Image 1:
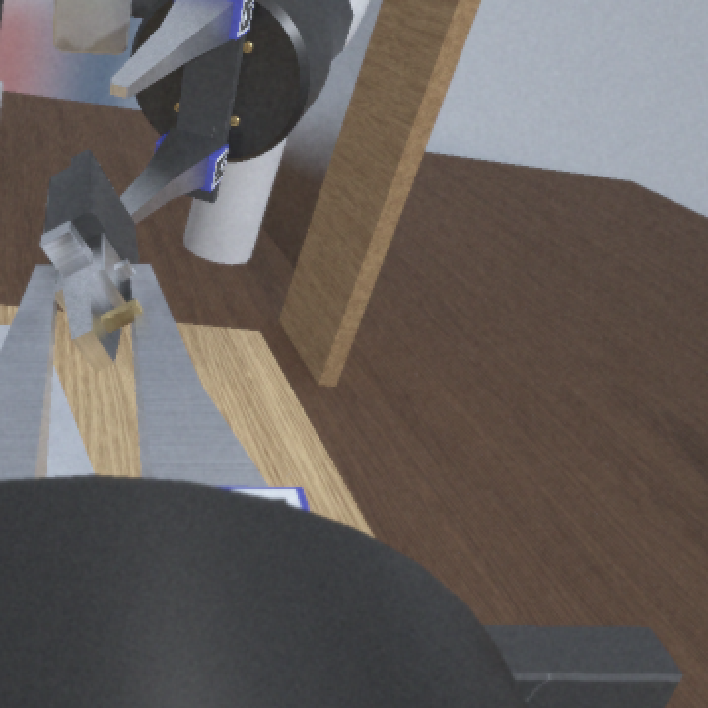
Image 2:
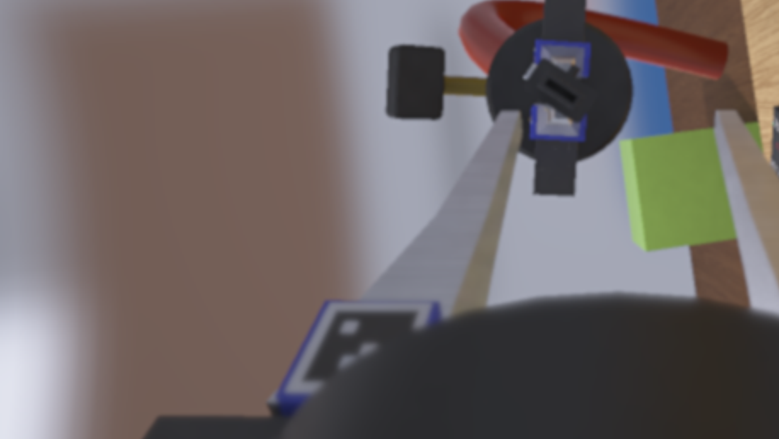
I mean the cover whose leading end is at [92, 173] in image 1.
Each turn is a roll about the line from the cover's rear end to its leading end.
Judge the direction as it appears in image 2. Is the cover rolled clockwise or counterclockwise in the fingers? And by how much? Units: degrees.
30 deg clockwise
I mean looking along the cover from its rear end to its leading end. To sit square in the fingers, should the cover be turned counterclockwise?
No
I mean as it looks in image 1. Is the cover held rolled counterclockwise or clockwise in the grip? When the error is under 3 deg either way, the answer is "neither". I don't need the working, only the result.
Counterclockwise
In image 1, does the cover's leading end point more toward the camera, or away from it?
Away
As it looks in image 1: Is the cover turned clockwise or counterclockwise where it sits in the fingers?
Counterclockwise
